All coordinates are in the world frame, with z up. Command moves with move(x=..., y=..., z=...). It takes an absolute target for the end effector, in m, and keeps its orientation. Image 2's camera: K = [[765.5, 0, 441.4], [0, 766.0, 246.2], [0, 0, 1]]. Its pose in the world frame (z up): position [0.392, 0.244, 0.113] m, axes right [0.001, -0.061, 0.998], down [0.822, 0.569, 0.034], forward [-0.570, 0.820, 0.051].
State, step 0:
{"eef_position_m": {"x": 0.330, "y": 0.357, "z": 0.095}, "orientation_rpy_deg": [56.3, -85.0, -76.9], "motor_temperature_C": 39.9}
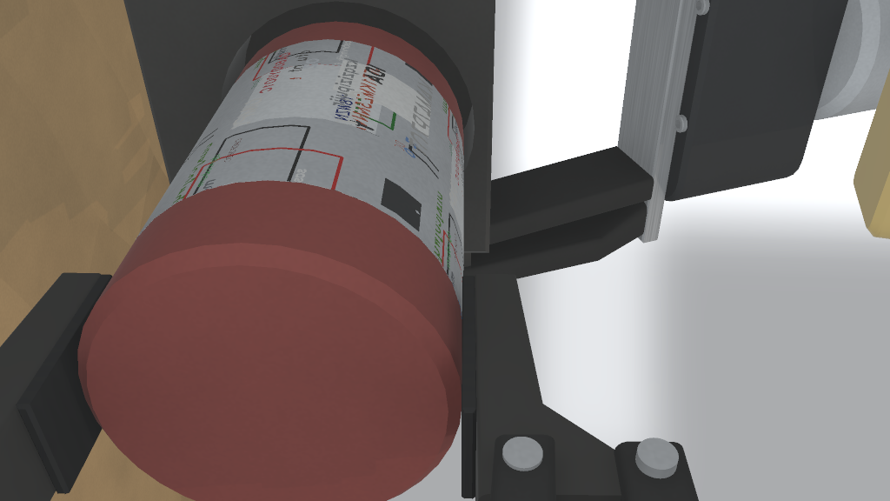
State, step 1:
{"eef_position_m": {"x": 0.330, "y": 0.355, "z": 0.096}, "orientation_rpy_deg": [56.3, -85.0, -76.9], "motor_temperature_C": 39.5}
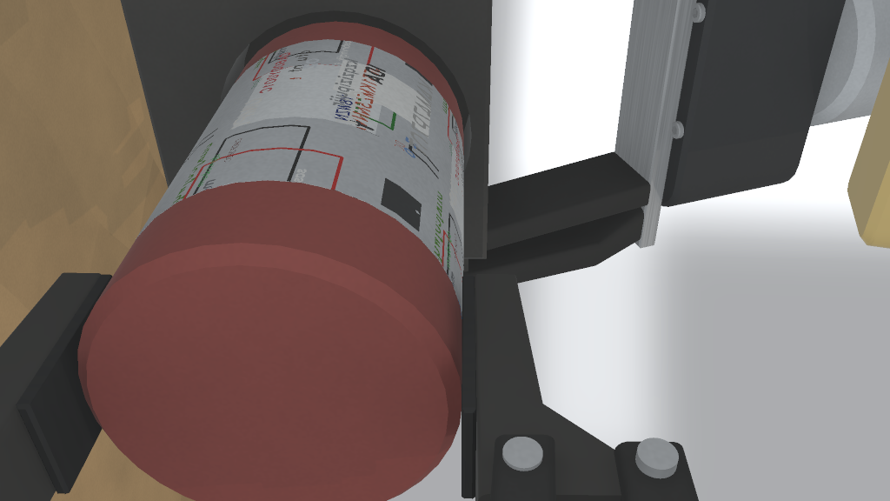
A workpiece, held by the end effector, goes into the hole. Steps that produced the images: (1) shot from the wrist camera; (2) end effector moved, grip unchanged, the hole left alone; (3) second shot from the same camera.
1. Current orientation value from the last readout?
[56.3, -85.0, -76.9]
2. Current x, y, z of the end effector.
{"x": 0.330, "y": 0.355, "z": 0.096}
